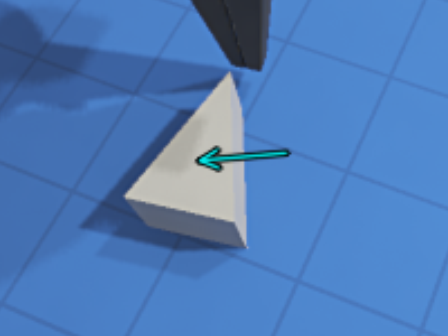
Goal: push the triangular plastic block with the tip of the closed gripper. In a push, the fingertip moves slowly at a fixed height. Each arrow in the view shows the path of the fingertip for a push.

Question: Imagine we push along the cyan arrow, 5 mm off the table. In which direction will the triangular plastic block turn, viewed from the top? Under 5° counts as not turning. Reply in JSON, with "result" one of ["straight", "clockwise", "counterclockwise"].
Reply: {"result": "counterclockwise"}
